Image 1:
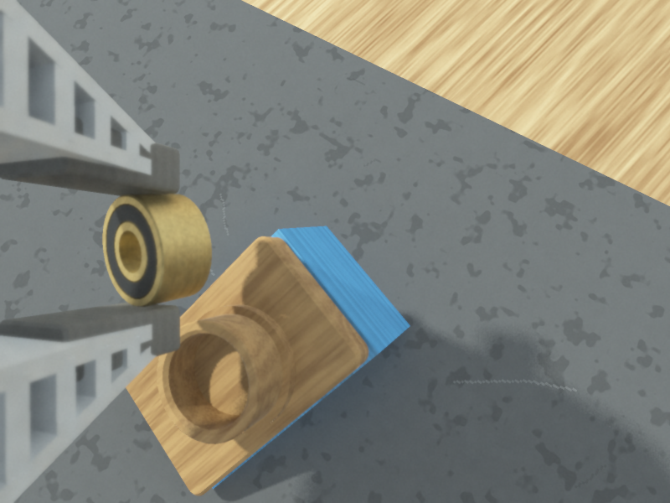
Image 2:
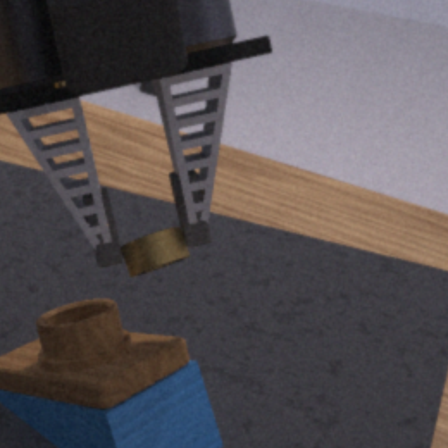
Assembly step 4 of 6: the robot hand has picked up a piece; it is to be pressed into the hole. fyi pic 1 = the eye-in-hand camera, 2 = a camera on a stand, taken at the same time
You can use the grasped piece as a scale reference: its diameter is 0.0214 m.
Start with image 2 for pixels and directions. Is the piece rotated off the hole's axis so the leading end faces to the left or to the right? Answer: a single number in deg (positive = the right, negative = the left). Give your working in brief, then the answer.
Leading end at (160,266)
10 mm back along its center line: (150,238)
If it were straight, that would be at (153,238)
The difference has a component of 3.4 px to the left
At about 2.97 px/mm, that's 3.4 / 2.97 = 1.1 mm
Its tail end leans asin(1.1 / 10) = 6° that way, so its leading end points to the right
Answer: +6

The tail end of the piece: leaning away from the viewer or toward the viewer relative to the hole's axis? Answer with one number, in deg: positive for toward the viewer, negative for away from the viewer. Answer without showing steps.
-16

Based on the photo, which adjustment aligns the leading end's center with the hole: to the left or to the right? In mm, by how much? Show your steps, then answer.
Leading end at (160,266), hole at (76,312)
Gap along the axis ≈ 9.0 mm
Pushed straight in, it lands at (166,292)
Its miss has a component of 92.2 px to the right
Scale that way ≈ 2.97 px/mm
Offset = 92.2 / 2.97 = 31.0 mm
Answer: left, 31.0 mm

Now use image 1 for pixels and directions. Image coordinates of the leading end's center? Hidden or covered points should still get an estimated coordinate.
(178,245)

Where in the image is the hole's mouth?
(204,382)

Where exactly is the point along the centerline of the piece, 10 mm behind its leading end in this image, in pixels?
(132,251)

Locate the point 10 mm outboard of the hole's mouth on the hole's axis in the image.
(173,396)

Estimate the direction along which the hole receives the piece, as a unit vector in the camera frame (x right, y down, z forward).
[0.36, -0.01, 0.93]

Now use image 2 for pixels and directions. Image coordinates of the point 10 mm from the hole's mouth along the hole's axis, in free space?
(69,283)

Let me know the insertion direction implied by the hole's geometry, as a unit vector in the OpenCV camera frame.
[0.22, 0.97, 0.09]

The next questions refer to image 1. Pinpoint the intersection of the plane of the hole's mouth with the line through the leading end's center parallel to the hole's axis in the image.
(205,246)
